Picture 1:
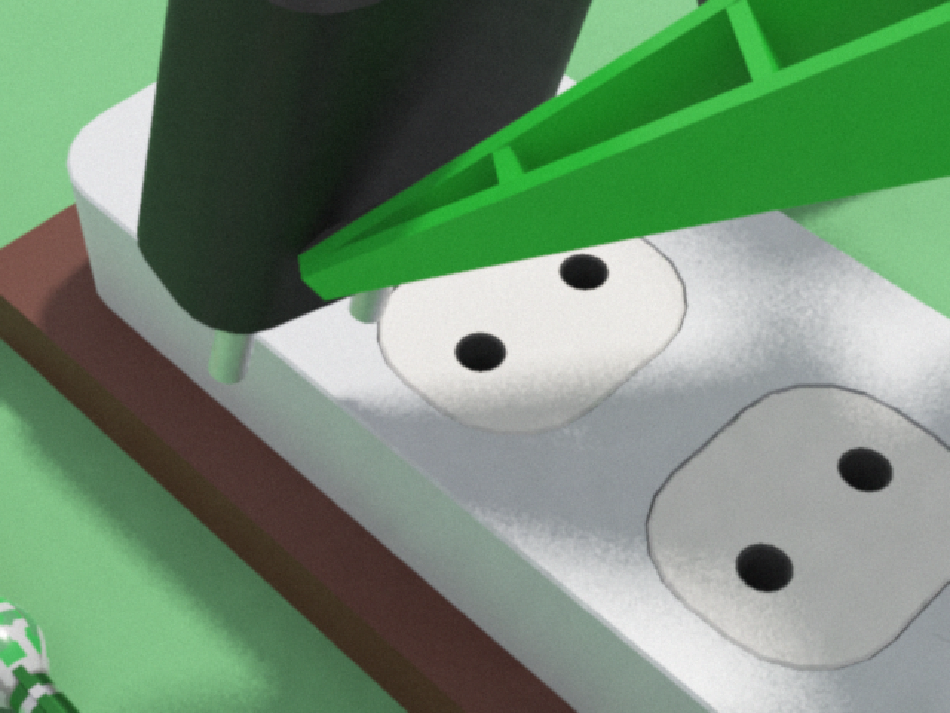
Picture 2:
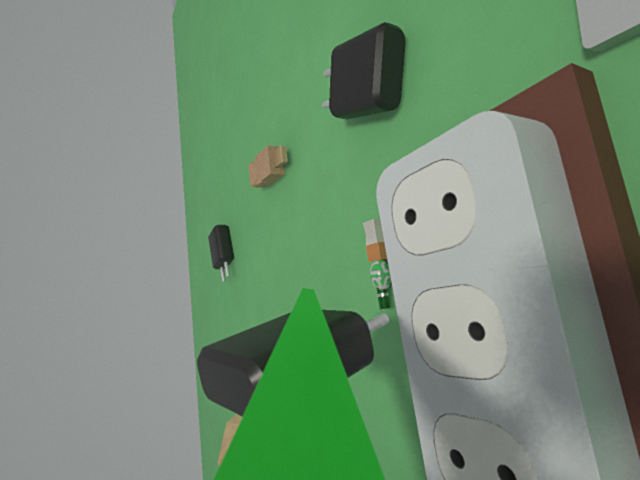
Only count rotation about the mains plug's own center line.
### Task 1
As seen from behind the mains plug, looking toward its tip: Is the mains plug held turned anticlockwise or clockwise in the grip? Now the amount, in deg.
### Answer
28° anticlockwise

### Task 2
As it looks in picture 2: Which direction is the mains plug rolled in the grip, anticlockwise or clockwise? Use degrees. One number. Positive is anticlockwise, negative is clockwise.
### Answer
28

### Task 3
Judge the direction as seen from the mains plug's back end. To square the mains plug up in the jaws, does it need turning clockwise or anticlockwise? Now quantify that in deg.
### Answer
28° clockwise

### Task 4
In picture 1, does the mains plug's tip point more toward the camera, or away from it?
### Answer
away
